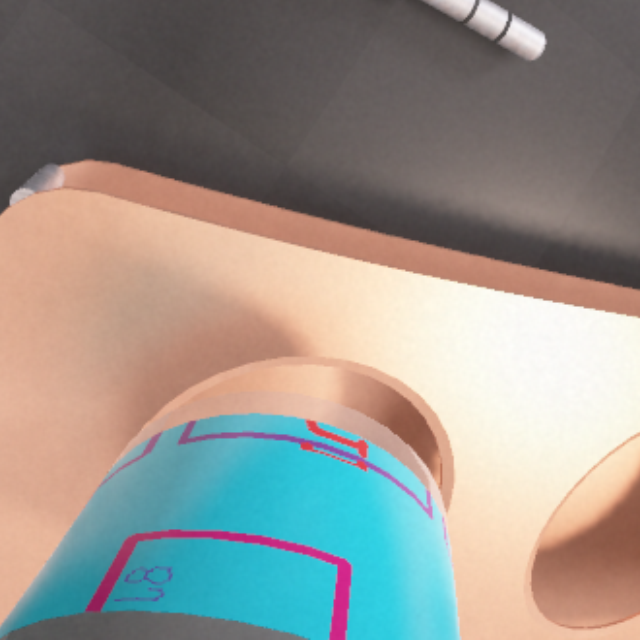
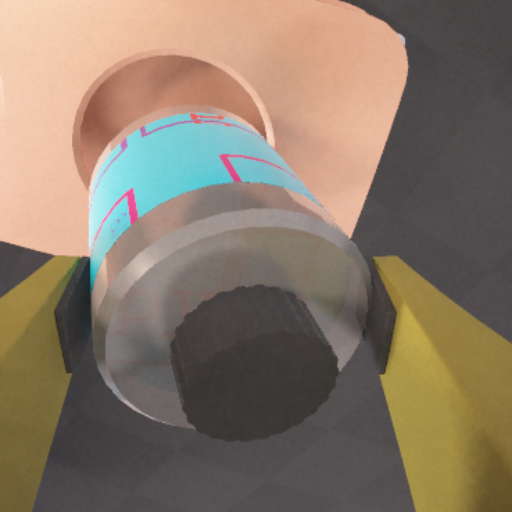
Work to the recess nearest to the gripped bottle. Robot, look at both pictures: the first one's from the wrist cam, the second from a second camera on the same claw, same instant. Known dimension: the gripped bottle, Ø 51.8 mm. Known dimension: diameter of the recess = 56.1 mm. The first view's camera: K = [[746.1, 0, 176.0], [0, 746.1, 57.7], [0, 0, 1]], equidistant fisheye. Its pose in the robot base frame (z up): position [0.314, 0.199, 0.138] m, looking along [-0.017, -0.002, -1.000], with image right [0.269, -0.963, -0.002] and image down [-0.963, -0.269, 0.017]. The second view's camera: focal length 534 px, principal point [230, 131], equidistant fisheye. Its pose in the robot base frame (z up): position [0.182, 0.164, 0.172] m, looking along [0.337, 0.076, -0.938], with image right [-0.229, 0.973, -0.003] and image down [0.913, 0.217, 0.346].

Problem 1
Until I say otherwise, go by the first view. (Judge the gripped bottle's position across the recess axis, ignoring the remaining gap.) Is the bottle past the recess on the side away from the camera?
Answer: No
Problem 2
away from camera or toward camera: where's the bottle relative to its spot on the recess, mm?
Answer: toward camera, 7.6 mm
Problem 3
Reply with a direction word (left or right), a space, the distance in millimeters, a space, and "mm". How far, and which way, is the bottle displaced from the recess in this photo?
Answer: left 3.4 mm
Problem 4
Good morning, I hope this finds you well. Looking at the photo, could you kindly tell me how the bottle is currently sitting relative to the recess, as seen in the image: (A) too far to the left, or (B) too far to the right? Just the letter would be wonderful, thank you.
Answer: A
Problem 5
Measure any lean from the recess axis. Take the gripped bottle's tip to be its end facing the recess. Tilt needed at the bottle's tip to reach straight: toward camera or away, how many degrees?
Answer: Toward, 4°
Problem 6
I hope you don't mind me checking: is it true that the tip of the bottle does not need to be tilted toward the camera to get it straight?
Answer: No
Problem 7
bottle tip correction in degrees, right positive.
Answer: -14
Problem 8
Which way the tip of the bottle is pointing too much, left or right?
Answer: It points too much to the right.
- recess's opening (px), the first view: [288, 508]
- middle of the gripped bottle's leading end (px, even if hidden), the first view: [271, 532]
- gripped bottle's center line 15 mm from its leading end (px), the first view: [255, 594]
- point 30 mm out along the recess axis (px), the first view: [315, 622]
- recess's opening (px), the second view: [171, 150]
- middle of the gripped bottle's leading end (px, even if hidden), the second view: [185, 195]
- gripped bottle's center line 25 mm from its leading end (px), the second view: [203, 243]
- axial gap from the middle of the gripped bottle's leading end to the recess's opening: 0.0158 m
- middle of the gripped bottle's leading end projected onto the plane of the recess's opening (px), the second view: [189, 170]
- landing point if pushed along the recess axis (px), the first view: [261, 478]
